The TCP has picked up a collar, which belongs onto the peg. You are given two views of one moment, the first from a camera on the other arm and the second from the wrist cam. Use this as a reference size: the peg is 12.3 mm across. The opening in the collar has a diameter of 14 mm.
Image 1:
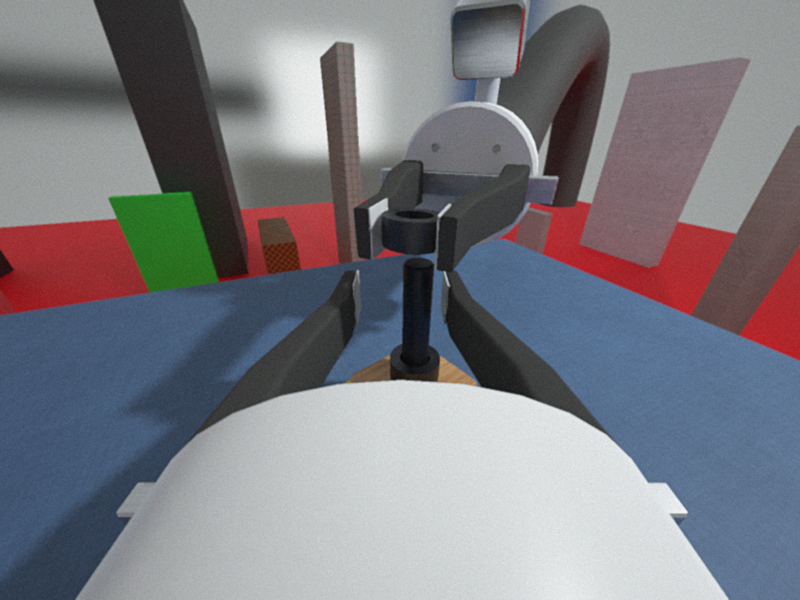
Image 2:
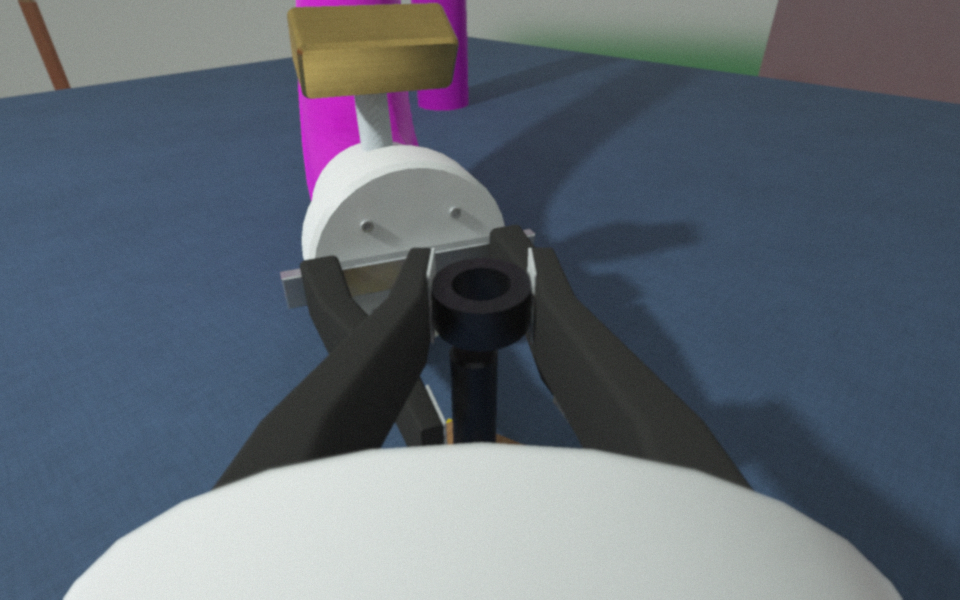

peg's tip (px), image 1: (418, 262)
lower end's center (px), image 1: (412, 244)
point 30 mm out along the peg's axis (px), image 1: (422, 180)
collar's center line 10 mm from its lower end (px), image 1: (414, 217)
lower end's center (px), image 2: (482, 321)
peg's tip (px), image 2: (473, 349)
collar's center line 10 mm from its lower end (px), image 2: (481, 287)
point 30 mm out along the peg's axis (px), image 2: (472, 242)
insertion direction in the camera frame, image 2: [0.00, 0.83, 0.55]
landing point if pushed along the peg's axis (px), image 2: (482, 345)
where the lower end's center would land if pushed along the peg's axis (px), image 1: (412, 263)
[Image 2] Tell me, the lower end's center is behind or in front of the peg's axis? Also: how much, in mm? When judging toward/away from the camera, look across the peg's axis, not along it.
2 mm behind
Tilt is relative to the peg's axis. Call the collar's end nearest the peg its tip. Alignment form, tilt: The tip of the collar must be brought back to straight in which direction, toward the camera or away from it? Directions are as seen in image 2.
The tip must be brought back 2° toward the camera.
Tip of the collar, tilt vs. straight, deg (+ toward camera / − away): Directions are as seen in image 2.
-2°
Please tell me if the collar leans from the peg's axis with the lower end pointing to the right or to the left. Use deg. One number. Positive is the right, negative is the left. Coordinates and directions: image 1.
-1
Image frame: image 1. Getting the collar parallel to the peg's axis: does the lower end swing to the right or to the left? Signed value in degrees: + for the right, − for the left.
1
